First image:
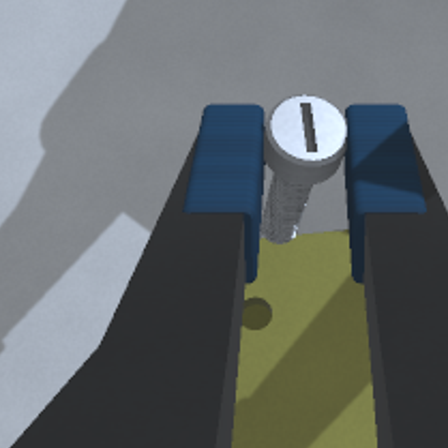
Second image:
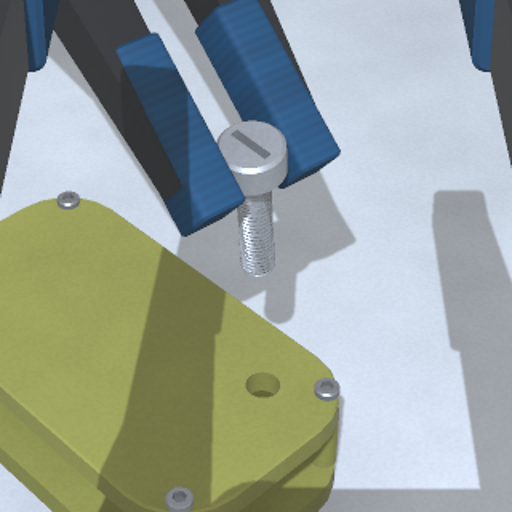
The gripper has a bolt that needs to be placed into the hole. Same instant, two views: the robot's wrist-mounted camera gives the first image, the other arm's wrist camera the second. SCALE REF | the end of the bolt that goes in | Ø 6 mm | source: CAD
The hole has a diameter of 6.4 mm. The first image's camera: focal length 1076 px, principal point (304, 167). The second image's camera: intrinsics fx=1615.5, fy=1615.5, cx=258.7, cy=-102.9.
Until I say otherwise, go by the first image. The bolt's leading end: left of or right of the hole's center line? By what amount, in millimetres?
Right, 5 mm

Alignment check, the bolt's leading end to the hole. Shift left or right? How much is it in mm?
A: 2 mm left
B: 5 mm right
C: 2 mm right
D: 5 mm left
D

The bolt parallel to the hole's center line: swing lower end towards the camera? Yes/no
No

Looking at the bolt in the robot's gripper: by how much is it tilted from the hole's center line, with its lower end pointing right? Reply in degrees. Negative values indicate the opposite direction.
-10

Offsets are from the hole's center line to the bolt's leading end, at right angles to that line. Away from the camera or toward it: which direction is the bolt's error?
Away from the camera.

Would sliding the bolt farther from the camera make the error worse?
Yes
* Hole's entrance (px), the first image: (255, 313)
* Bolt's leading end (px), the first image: (278, 228)
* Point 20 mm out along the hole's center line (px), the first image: (250, 278)
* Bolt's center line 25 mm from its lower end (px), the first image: (303, 145)
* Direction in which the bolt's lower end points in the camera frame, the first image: [-0.16, 0.50, 0.85]
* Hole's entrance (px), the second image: (262, 385)
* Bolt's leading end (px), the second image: (258, 264)
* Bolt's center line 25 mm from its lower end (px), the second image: (252, 164)
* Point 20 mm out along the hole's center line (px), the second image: (265, 301)
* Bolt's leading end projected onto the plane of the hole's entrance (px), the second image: (253, 409)
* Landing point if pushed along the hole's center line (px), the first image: (282, 295)

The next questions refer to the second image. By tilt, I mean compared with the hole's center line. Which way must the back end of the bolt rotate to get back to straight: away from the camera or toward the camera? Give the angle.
Away from the camera, 10°

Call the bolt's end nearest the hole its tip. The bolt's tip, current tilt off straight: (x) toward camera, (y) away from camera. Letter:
y
